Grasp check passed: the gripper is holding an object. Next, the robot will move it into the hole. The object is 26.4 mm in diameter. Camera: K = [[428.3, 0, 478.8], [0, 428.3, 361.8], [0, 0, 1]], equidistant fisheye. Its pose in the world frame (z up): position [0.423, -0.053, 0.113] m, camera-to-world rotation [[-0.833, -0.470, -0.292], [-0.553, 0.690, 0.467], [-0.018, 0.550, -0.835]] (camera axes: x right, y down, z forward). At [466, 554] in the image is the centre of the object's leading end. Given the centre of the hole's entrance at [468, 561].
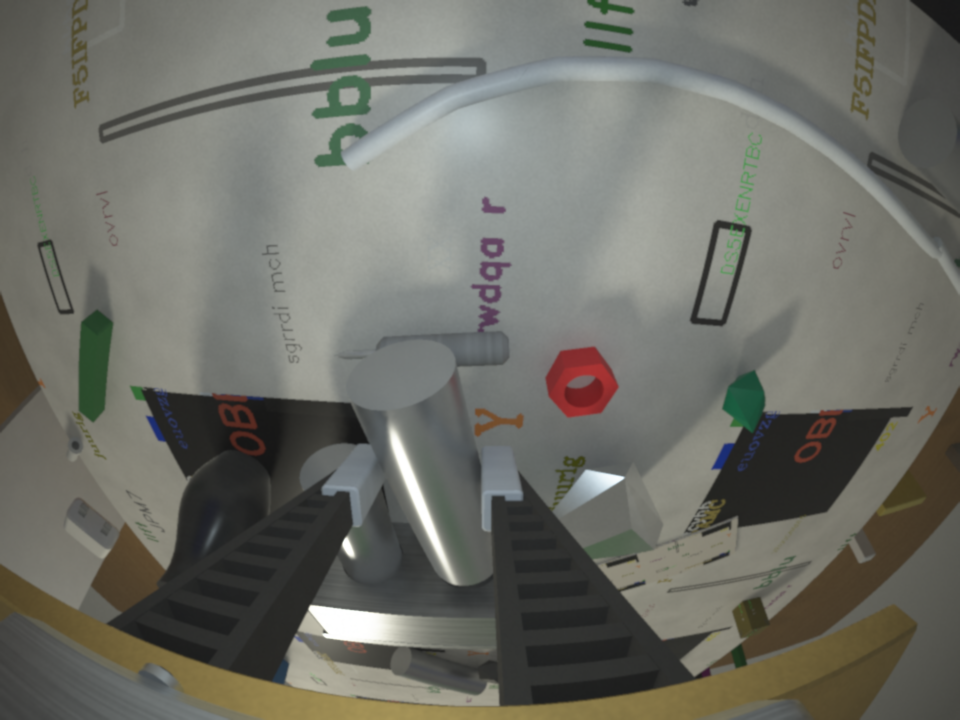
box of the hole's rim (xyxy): [435, 535, 500, 589]
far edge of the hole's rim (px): [464, 535]
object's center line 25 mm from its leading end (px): [452, 518]
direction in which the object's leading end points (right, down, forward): [0.16, 0.80, 0.58]
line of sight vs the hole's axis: 30 deg
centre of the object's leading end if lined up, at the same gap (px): [464, 533]
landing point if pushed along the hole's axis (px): [469, 579]
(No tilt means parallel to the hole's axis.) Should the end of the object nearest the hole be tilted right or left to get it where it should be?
left
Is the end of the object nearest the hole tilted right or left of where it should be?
right
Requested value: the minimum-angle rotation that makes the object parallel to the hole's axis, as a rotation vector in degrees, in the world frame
[2, 1, -7]
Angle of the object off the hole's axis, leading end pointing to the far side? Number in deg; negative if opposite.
2
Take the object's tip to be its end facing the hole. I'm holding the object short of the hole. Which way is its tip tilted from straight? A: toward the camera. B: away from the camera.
B
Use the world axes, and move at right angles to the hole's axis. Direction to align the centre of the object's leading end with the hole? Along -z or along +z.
-z
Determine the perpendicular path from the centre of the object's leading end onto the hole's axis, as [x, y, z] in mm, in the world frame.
[0.9, 0.6, -9.2]
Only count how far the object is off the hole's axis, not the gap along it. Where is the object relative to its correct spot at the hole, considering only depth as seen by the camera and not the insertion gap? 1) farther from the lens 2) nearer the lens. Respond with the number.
2
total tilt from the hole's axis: 7 deg
